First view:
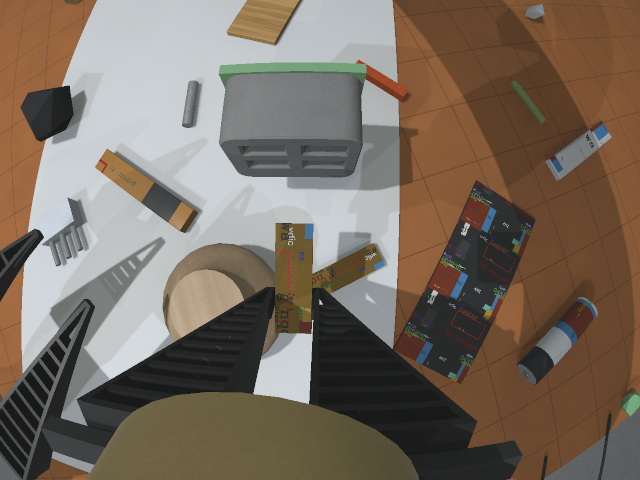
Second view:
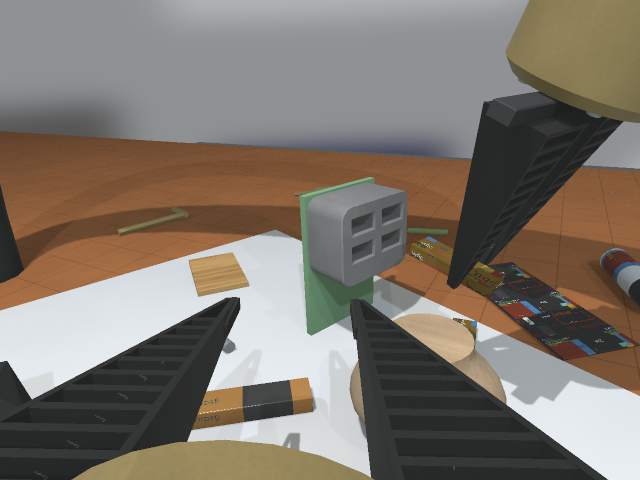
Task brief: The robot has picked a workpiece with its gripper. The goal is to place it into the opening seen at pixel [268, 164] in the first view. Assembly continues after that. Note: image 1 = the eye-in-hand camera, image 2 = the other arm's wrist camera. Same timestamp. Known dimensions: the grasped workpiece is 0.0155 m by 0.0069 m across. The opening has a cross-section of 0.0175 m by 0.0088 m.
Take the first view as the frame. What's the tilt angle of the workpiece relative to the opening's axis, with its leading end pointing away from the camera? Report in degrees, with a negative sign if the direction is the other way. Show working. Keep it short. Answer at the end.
If it were straight, the workpiece would be seen about 80° from end-on
It's seen about 90° from end-on
Its tail end leans 90 - 80 = 10° further from the camera, so its leading end points nearer to the camera
Answer: -10
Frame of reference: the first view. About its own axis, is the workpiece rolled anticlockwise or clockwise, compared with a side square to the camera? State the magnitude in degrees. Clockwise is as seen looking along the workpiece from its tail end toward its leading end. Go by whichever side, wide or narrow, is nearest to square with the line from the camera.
4° anticlockwise
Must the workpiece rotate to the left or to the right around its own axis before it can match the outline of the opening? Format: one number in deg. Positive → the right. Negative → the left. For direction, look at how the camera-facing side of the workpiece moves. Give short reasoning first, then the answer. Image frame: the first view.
Across its leading end, its midline runs from (276, 223) to (313, 223)
Matched to the opening, that would run from (276, 223) to (313, 223)
So it's rolled about 0°
Answer: 0
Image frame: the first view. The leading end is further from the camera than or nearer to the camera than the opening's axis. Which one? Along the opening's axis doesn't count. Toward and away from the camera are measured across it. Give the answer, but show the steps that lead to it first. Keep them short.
The first view: leading end at (294, 223), opening at (268, 164)
The second view: leading end at (418, 245), opening at (363, 251)
Let g be the gap along the axis, d the offset away from the first view's camera, and s the offset to the right in the first view
s ≈ 12.7 mm
In the first view it looks 24.2 mm out along the axis: 0.94 g + 0.33 d - 0.01 s = 24.2
In the second view it looks -14.1 mm across the axis (down is positive): 0.91 d - 0.42 s = -14.1
Solving: g = 29.3 mm, d = -9.6 mm
Answer: nearer
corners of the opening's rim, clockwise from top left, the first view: (248, 161), (286, 161), (287, 167), (251, 167)
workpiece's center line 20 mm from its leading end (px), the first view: (294, 270)
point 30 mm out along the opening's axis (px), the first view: (265, 228)
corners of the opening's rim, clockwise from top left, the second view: (353, 248), (373, 240), (373, 254), (353, 262)
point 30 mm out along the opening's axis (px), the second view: (404, 266)
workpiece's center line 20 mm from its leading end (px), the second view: (449, 261)
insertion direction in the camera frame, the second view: [-0.66, -0.26, 0.71]
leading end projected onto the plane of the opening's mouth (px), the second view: (379, 232)
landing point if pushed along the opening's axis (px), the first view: (296, 158)
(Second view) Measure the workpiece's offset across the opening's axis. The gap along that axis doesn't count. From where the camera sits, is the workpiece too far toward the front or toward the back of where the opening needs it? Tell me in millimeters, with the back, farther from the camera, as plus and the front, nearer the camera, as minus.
+7.9 mm
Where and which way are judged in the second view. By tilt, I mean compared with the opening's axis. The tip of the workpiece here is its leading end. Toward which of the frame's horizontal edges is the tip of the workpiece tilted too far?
Toward the top edge
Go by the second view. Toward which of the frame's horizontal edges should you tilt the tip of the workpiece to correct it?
Toward the bottom edge
